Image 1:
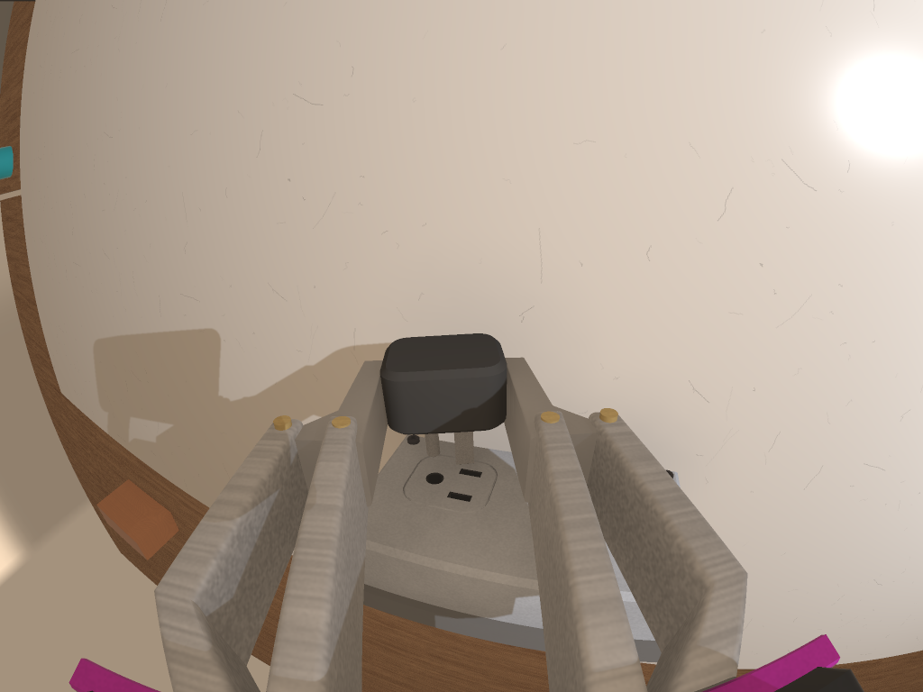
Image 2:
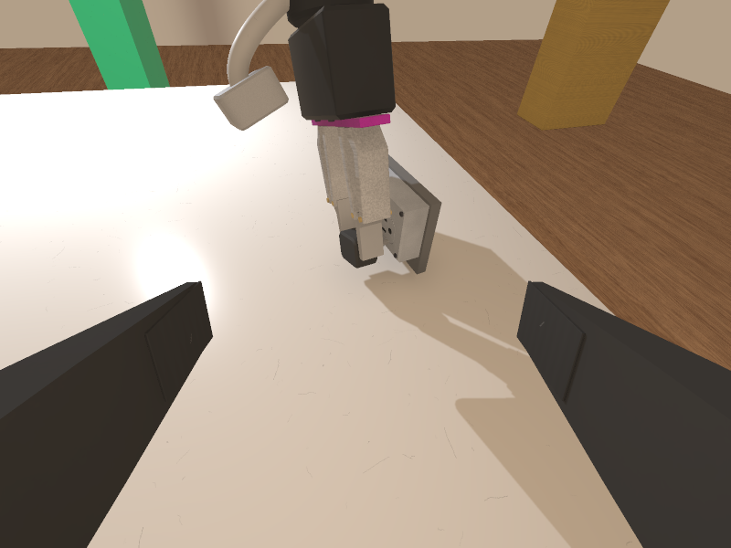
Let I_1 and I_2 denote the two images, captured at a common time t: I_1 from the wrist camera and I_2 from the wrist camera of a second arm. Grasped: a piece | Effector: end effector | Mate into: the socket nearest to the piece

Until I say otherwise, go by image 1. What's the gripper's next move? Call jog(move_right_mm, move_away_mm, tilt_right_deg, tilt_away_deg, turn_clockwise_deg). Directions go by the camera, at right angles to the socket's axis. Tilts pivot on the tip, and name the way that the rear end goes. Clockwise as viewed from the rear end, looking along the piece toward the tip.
jog(0.0, -11.9, 2, 1, 20)
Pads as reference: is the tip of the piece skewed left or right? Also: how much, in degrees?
2.3° right
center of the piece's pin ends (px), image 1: [449, 452]
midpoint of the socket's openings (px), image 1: [451, 481]
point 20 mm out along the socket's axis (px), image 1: [449, 434]
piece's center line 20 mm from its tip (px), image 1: [446, 406]
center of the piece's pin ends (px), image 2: [384, 239]
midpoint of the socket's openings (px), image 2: [387, 227]
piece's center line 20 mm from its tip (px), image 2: [366, 244]
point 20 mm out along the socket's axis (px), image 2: [368, 232]
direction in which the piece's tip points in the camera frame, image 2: [0.89, -0.27, 0.37]
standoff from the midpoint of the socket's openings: 3.4 mm
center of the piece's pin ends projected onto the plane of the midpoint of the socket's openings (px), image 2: [387, 239]
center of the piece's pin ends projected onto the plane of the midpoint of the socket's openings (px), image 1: [450, 460]
